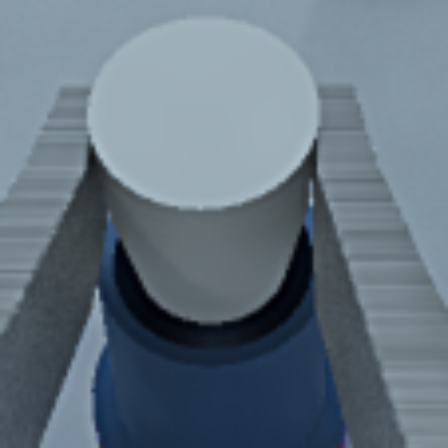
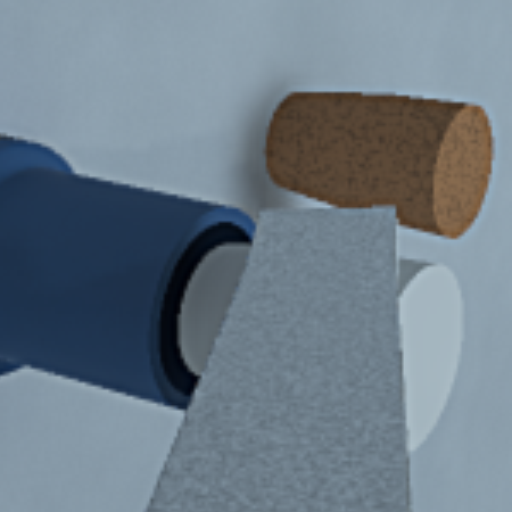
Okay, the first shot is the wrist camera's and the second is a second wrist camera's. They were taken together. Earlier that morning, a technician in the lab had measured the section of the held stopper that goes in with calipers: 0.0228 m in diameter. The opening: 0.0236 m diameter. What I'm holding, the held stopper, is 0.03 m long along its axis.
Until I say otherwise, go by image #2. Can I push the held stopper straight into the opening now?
Yes. It's lined up and straight, so slide it straight in.
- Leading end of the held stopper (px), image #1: (212, 255)
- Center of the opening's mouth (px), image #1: (213, 259)
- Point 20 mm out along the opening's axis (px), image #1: (207, 167)
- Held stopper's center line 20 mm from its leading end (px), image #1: (206, 162)
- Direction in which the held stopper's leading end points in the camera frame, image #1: [0.00, 0.60, 0.80]
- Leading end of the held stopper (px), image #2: (218, 310)
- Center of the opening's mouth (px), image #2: (211, 309)
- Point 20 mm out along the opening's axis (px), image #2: (342, 341)
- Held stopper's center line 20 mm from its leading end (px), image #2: (349, 342)
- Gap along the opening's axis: 1.0 mm
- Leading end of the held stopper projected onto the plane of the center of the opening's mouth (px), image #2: (211, 308)
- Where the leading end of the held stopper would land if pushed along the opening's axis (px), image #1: (212, 259)
